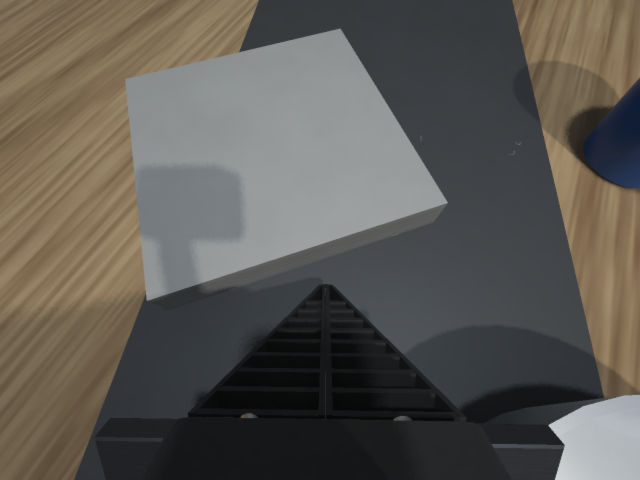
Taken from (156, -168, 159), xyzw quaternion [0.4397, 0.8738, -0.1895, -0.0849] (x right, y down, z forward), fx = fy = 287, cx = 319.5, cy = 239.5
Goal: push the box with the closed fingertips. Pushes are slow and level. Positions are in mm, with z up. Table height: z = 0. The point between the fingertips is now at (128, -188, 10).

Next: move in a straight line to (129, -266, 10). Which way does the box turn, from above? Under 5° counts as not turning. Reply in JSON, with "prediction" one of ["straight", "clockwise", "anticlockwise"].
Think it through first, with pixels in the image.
The push goes from (325, 295) to (218, 218).
In the image, it goes mostly left.
The center of mass is at (269, 146).
The push's line passes below the center of mass.
Pushing left, below the center of mass, turns it clockwise.
Answer: {"prediction": "clockwise"}
